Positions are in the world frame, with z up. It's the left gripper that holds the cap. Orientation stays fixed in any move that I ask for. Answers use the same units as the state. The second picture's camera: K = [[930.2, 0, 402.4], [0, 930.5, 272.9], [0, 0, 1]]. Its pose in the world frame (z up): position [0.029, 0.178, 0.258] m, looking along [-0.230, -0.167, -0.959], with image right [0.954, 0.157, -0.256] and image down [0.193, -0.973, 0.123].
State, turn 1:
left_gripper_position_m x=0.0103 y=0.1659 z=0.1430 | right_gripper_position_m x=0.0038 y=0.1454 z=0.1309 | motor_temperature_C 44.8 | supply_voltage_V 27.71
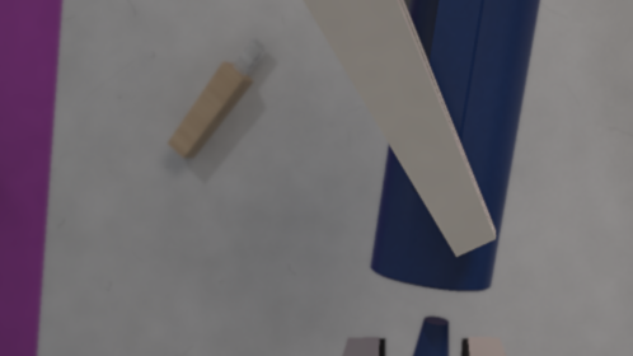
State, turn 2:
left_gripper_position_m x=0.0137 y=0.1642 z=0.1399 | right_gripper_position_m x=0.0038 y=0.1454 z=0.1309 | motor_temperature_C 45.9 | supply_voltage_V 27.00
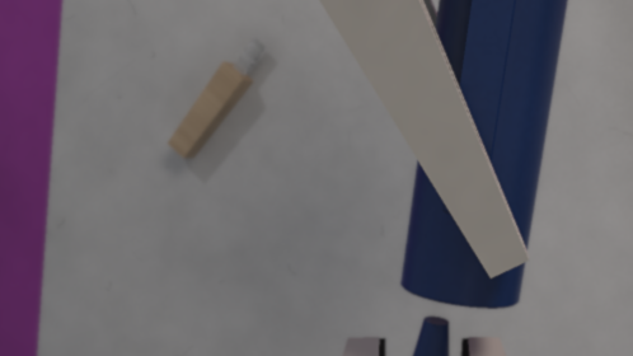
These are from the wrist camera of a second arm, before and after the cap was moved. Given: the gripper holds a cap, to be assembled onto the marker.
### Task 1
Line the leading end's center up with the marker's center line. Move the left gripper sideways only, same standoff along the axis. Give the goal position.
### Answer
x=0.0110 y=0.1643 z=0.1390
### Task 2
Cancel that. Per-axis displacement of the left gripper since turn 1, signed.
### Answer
x=0.0034 y=-0.0017 z=-0.0031
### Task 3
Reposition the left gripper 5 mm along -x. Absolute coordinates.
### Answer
x=0.0087 y=0.1642 z=0.1399
